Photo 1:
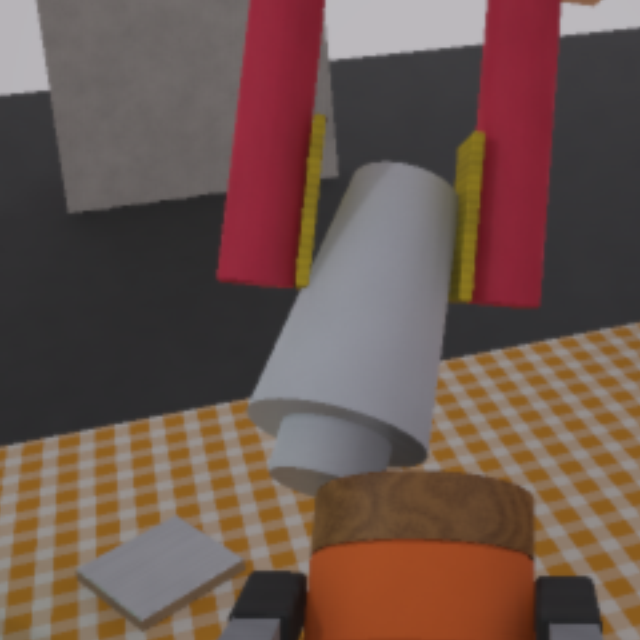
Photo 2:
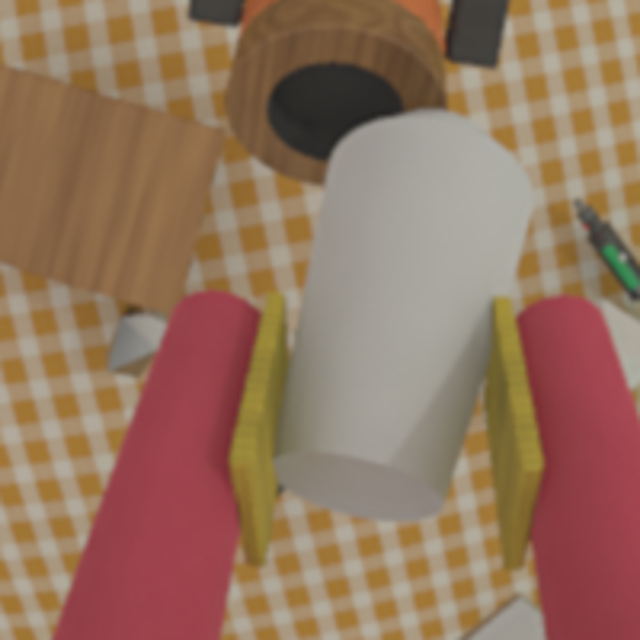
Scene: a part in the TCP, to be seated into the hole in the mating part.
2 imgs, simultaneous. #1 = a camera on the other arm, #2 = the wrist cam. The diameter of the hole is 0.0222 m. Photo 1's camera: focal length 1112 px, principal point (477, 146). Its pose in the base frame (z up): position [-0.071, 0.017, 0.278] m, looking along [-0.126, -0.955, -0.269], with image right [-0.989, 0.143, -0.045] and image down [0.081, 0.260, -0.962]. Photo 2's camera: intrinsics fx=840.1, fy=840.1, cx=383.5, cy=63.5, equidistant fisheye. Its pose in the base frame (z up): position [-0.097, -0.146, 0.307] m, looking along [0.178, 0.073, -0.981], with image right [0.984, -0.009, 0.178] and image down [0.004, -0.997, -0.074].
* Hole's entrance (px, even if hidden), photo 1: (425, 496)
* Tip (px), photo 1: (322, 486)
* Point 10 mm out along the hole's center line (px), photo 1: (427, 435)
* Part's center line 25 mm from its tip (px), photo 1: (361, 348)
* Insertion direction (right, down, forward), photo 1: [-0.02, 0.87, -0.50]
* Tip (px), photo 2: (439, 151)
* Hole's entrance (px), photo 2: (335, 115)
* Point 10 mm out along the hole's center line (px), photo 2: (331, 161)
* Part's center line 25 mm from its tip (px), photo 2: (409, 276)
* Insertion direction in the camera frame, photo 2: [0.02, -0.64, 0.76]
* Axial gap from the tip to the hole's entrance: 2.0 mm
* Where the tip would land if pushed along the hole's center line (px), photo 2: (438, 143)
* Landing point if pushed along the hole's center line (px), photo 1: (321, 498)
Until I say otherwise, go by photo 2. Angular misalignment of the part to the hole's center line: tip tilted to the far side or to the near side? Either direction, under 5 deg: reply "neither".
neither
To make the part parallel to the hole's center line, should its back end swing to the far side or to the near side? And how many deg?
0 deg
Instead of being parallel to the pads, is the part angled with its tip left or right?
Right
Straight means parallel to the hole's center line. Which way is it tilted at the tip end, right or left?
right
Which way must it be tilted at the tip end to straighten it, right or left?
left
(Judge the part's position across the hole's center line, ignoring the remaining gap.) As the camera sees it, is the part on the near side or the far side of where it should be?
the far side
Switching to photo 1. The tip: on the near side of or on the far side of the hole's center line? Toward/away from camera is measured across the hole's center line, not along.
Far side
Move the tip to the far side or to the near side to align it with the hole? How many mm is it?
4.5 mm to the near side
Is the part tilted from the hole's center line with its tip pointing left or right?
Left
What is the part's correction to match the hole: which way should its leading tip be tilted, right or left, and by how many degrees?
Right, 11 degrees
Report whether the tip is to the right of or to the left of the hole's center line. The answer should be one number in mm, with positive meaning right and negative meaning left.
-17.1
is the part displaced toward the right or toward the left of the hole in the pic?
toward the left
